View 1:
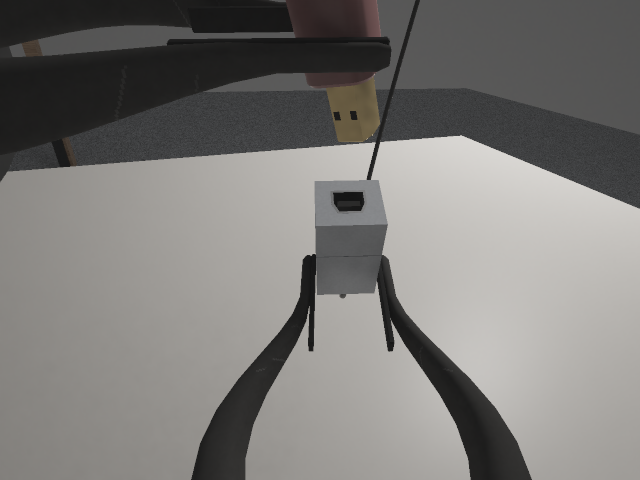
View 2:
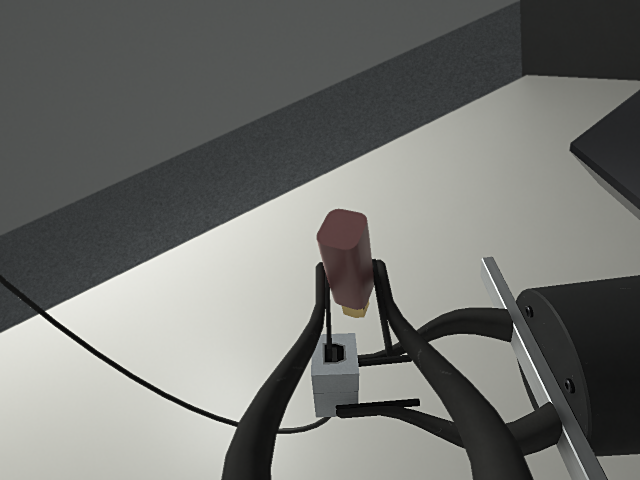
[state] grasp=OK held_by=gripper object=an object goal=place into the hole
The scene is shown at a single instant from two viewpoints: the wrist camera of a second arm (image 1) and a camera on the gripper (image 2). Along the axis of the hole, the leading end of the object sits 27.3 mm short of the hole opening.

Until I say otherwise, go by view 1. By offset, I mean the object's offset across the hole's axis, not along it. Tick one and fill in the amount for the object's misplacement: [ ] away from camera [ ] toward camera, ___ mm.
Toward camera, 8.8 mm

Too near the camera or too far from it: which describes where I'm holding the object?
Too near the camera.

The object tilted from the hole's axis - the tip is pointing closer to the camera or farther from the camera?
Closer

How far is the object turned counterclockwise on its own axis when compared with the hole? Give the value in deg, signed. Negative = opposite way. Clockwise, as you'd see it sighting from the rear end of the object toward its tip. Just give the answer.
-26

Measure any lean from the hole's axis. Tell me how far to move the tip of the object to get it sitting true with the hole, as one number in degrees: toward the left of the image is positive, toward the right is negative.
14°

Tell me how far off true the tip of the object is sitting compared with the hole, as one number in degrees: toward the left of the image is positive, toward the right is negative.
-14°

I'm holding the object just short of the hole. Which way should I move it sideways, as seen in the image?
Left.

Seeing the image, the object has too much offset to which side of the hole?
The right
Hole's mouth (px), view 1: (349, 201)
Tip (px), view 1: (356, 133)
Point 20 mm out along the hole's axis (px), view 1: (353, 139)
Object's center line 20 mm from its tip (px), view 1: (337, 27)
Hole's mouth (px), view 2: (334, 353)
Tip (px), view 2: (357, 308)
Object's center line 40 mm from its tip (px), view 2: (343, 238)
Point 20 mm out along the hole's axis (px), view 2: (333, 320)
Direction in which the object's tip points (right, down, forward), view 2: [0.16, 0.61, 0.78]
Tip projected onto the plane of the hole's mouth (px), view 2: (356, 353)
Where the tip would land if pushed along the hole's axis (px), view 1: (349, 224)
